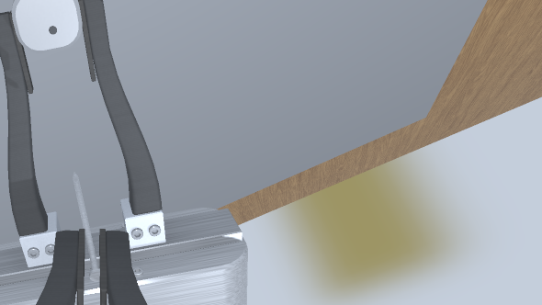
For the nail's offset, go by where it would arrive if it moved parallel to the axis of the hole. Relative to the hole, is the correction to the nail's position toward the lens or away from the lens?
Toward the lens

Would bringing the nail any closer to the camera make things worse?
No

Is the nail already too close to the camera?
No

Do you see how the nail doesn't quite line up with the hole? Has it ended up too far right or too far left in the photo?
It's ended up too far right.

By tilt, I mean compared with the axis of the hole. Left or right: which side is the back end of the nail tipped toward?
Right

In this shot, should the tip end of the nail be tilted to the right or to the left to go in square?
It should be tilted to the right.

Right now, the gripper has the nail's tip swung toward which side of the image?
Left

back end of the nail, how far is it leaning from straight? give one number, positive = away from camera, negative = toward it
+6°

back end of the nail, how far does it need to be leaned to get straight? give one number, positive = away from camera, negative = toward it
-6°
